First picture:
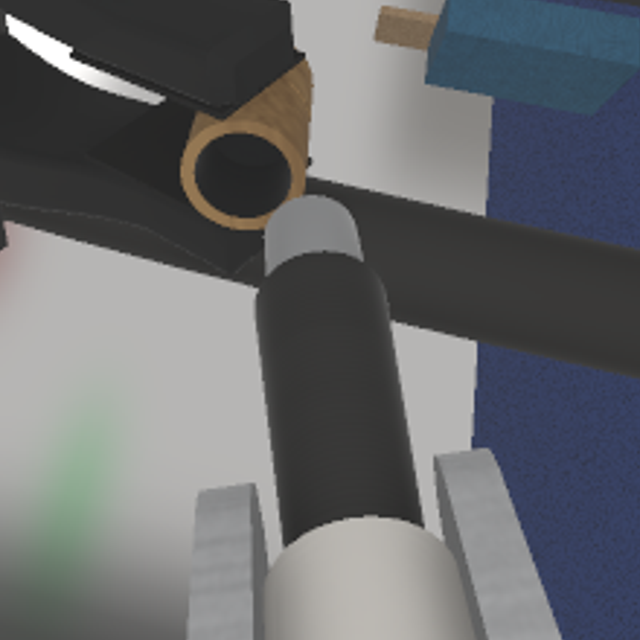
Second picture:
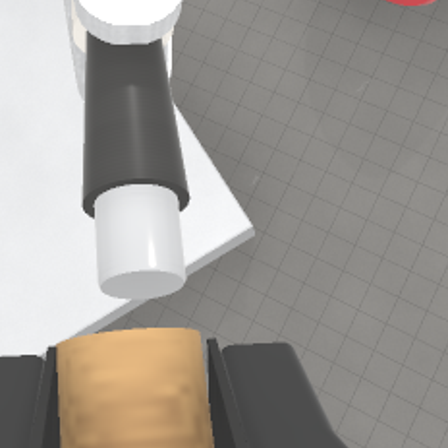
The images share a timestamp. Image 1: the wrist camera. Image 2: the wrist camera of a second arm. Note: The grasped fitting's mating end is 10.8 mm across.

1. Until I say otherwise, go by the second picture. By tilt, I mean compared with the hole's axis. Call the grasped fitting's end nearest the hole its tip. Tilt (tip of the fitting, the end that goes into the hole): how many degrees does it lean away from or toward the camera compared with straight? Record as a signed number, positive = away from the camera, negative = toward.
-8.3°

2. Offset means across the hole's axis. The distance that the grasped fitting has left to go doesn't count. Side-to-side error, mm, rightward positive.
2 mm

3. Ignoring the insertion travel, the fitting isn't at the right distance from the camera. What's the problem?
It's too far from the camera.
